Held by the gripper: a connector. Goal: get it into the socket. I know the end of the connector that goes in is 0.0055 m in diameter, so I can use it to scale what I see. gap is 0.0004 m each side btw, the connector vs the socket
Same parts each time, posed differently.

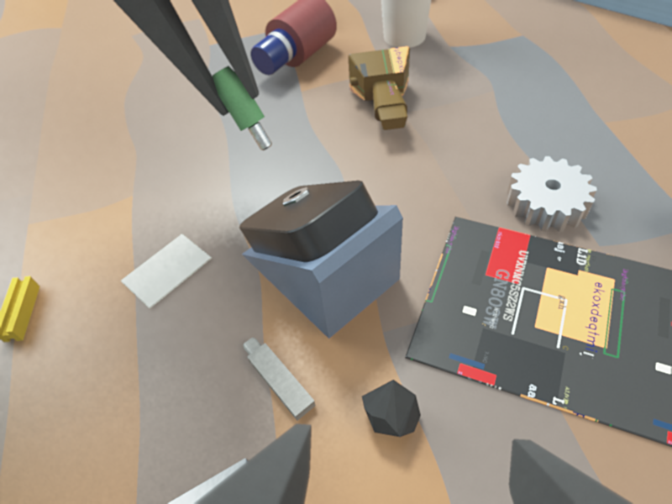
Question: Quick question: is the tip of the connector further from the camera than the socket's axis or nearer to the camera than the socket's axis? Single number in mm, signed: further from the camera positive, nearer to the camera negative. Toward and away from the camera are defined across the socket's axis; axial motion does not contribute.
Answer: -1.1

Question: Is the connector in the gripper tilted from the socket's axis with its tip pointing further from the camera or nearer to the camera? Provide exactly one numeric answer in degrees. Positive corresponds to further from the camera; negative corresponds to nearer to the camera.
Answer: 0
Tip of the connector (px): (267, 148)
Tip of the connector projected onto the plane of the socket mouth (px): (294, 195)
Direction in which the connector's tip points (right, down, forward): [0.49, 0.81, 0.33]
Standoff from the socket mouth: 22.3 mm

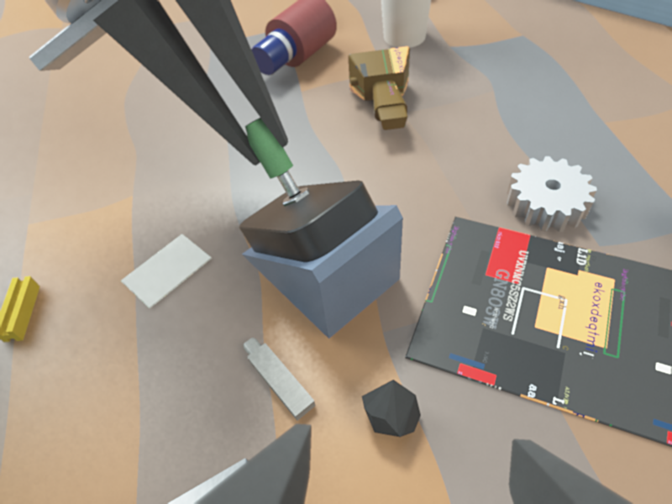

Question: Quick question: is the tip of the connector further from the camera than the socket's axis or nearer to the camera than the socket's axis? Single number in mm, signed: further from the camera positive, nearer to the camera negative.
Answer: -0.1

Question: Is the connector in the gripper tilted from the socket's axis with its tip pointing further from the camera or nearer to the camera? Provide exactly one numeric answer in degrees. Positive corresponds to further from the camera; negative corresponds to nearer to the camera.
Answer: 0
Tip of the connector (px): (294, 194)
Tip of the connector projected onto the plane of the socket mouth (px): (294, 195)
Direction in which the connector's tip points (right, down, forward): [0.47, 0.82, 0.33]
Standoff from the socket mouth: 0.2 mm

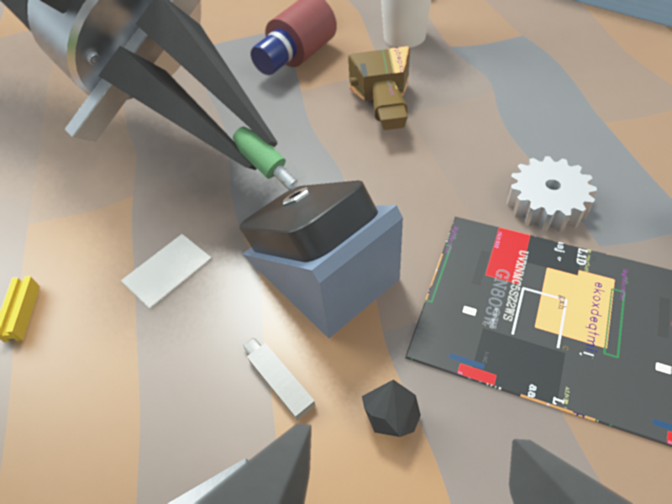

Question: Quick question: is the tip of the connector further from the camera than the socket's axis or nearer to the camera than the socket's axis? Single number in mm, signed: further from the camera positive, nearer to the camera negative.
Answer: -1.0

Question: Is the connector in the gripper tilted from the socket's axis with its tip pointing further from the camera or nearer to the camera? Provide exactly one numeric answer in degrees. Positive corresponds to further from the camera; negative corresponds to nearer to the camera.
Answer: -29
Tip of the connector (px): (294, 186)
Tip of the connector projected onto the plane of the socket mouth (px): (298, 193)
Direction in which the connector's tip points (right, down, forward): [0.71, 0.69, -0.16]
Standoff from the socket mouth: 3.5 mm

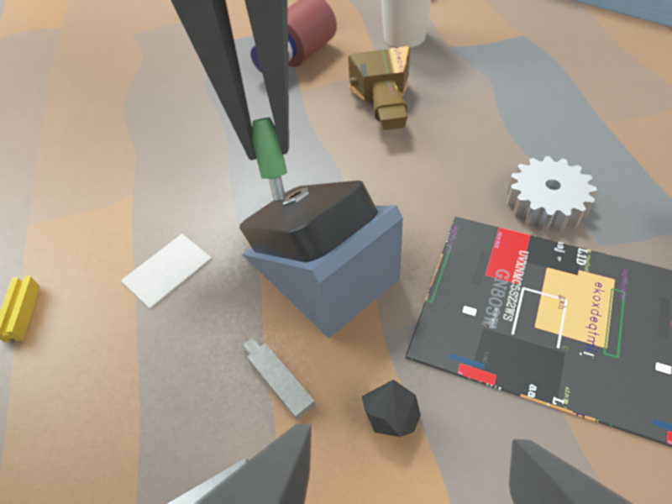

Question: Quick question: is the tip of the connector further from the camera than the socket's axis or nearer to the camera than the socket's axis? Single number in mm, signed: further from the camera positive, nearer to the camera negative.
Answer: 1.7
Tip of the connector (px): (279, 200)
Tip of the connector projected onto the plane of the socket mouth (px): (281, 202)
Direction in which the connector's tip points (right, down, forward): [0.18, 0.91, 0.36]
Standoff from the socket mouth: 0.9 mm

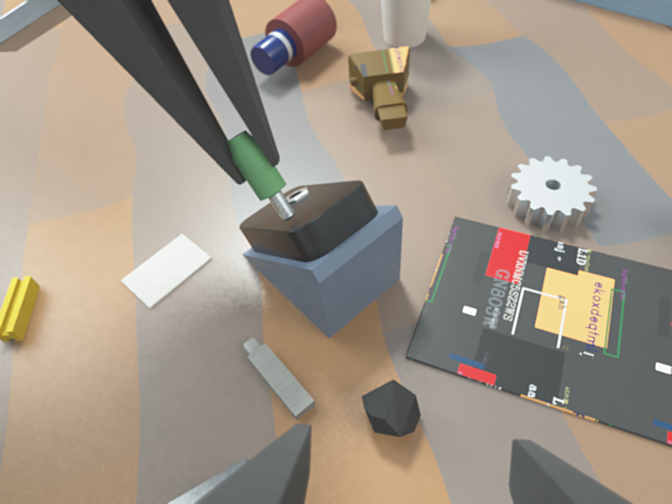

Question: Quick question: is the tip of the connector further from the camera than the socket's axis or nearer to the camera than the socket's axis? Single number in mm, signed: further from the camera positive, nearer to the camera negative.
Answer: -31.9

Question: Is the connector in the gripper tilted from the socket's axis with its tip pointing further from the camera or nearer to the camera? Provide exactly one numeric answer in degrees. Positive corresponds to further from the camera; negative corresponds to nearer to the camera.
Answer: -1
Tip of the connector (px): (289, 217)
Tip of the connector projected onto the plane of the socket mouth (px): (290, 218)
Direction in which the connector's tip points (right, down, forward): [0.51, 0.80, 0.32]
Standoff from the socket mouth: 0.2 mm
